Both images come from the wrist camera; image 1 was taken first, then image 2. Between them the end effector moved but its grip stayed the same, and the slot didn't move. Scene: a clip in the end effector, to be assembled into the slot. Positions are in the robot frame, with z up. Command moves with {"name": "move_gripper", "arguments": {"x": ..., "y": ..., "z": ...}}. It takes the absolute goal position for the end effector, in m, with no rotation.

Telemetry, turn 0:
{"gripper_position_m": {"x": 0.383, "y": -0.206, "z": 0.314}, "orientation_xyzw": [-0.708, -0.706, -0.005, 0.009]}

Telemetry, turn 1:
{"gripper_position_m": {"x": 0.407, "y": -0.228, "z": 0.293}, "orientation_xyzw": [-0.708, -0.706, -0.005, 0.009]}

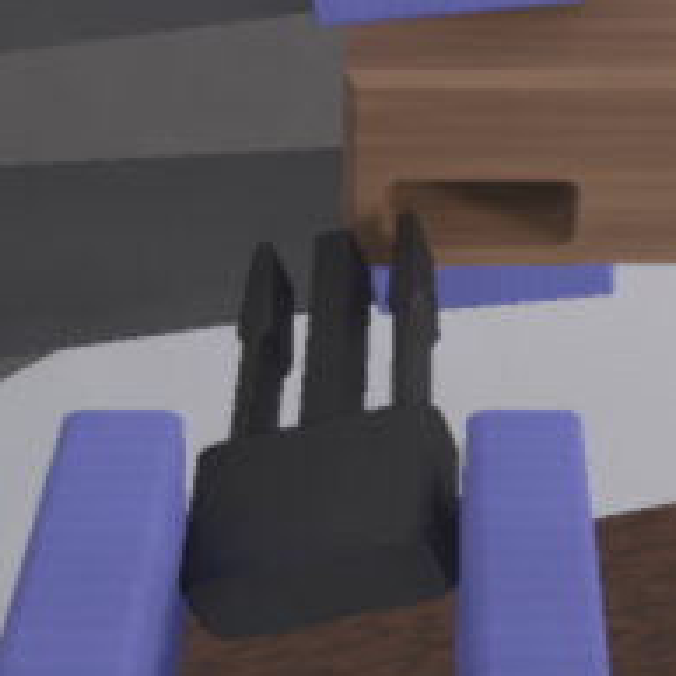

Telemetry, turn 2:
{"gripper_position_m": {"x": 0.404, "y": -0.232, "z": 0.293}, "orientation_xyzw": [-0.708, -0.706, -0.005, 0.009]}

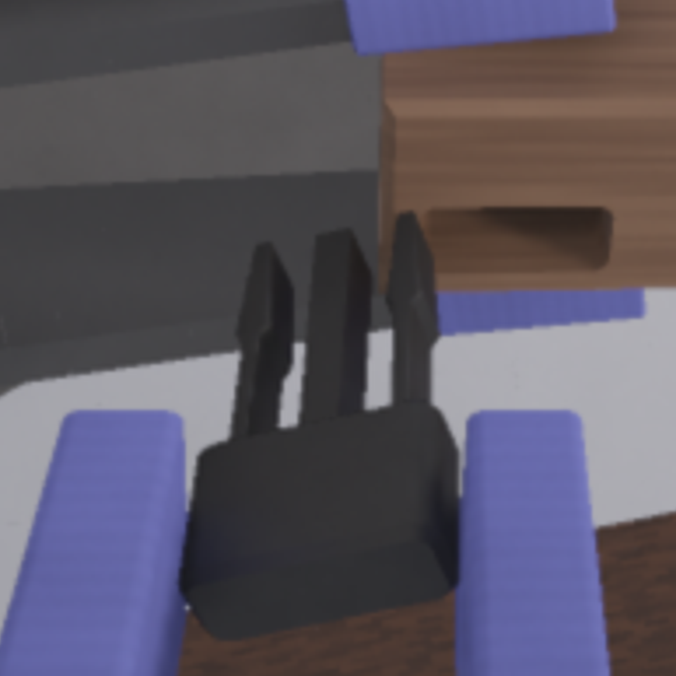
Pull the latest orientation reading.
[-0.708, -0.706, -0.005, 0.009]

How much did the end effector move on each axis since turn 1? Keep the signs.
{"x": -0.003, "y": -0.004, "z": 0.000}

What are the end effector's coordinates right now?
{"x": 0.404, "y": -0.232, "z": 0.293}
